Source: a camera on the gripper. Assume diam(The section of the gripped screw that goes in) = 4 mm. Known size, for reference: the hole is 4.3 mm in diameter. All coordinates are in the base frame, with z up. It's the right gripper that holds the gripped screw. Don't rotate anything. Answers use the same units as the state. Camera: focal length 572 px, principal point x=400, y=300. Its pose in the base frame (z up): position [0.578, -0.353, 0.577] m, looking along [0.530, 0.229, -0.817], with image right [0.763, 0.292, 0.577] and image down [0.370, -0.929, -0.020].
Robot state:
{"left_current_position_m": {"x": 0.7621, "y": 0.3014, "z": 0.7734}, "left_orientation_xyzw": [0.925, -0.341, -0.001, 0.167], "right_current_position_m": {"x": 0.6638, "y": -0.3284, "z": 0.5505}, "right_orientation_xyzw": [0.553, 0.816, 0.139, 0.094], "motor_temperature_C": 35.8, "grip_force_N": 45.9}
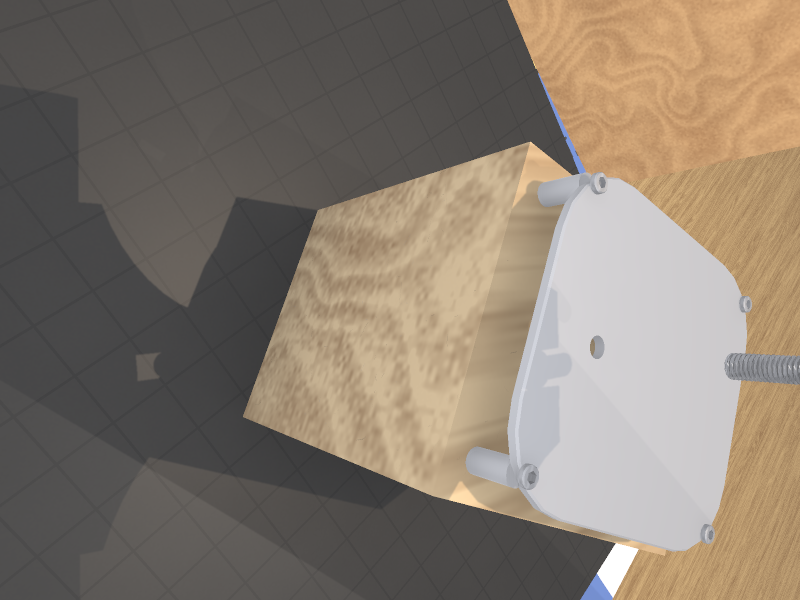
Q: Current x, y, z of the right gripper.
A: {"x": 0.6638, "y": -0.3284, "z": 0.5505}

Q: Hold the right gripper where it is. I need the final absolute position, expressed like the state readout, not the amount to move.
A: {"x": 0.6638, "y": -0.3284, "z": 0.5505}
